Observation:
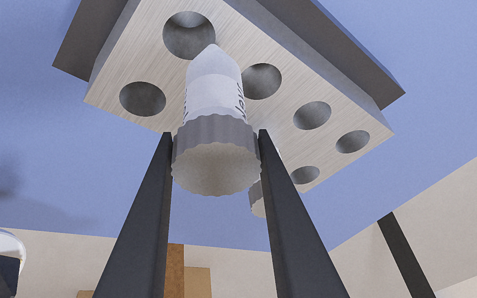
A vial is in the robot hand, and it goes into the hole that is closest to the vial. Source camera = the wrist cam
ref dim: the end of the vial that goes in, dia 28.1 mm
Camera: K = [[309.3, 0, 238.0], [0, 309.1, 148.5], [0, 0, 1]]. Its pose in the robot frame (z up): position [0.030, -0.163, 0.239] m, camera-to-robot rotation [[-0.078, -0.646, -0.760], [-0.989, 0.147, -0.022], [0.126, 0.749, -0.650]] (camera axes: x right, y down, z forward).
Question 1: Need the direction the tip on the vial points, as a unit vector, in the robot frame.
[0.00, -0.05, -1.00]

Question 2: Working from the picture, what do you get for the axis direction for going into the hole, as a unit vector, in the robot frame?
[0.00, 0.00, -1.00]

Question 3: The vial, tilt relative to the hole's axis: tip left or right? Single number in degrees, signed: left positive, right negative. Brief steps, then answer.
Tip at (212, 49)
50 mm back along its center line: (214, 108)
If it were straight, that would be at (220, 108)
The difference has a component of 5.9 px left
At about 2.17 px/mm, that's 5.9 / 2.17 = 2.7 mm
Its tail end leans asin(2.7 / 50) = 3° that way, so its tip points right
Answer: -3

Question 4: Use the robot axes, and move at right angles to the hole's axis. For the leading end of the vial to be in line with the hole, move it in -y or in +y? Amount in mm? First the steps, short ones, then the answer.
Move right ≈ -12.3 mm, along [-0.09, -1.00, 0.00]
Move away from the camera ≈ -7.4 mm, along [-1.00, 0.09, 0.00]
y: -12.3 × -1.0 + -7.4 × 0.09 = 11.6 mm
Answer: 11.6 mm +y

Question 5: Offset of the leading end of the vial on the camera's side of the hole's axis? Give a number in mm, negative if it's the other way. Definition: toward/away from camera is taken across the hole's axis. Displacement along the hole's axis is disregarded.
-7.4

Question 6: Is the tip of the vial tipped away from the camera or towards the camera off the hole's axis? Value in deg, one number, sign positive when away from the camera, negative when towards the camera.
0

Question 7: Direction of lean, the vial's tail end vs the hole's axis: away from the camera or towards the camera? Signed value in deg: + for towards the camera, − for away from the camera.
0
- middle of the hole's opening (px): (189, 37)
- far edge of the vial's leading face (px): (213, 54)
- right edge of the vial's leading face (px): (219, 49)
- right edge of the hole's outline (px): (215, 35)
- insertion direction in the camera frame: [-0.13, -0.75, 0.65]
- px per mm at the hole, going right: 1.8
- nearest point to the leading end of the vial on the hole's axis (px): (189, 38)
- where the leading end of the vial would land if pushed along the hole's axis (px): (212, 47)
